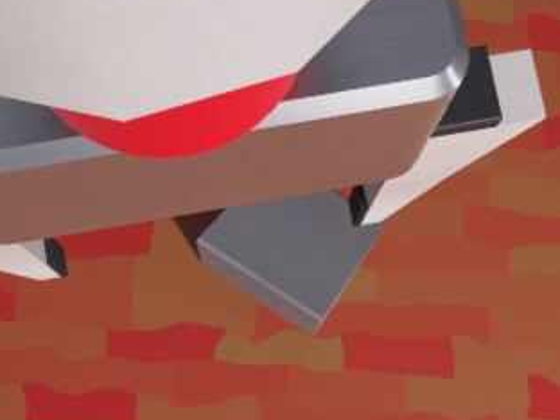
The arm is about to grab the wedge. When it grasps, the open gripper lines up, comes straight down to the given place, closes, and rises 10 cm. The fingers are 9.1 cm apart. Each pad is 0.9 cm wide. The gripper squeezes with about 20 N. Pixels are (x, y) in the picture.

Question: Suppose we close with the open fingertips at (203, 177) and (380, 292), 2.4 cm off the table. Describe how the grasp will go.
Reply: It's held firmly, and lifts cleanly.
